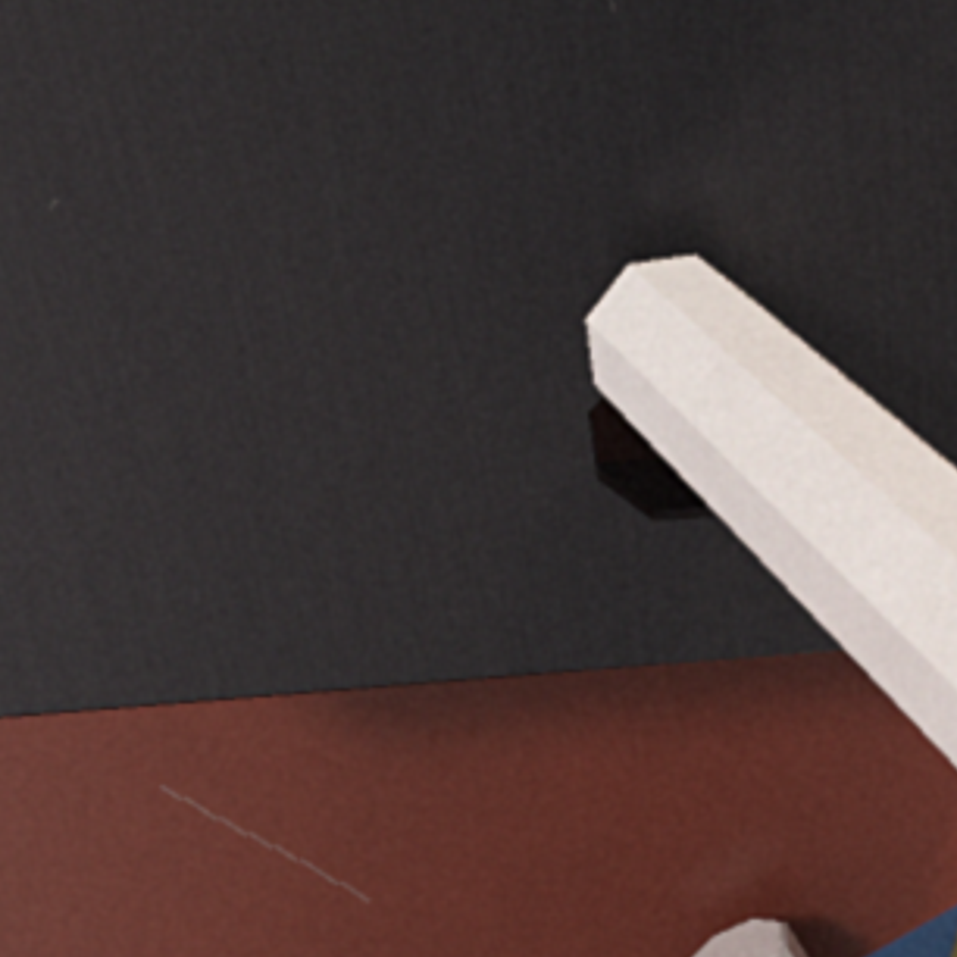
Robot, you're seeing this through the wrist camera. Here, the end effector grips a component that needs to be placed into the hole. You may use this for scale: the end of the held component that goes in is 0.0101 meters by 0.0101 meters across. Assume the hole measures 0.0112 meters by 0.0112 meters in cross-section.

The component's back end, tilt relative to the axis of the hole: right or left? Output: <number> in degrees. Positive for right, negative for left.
21.4
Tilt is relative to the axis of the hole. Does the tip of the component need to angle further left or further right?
Further right
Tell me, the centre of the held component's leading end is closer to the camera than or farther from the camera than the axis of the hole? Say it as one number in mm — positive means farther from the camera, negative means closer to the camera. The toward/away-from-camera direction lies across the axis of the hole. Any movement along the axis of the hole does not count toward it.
-8.8
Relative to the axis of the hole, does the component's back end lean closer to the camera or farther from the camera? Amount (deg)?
Farther, 0.8°
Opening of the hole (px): (678, 441)
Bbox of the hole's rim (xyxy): [589, 359, 765, 520]
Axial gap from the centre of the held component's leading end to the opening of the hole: 6.1 mm
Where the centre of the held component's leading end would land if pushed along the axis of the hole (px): (672, 311)
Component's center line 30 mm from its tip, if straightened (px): (649, 499)
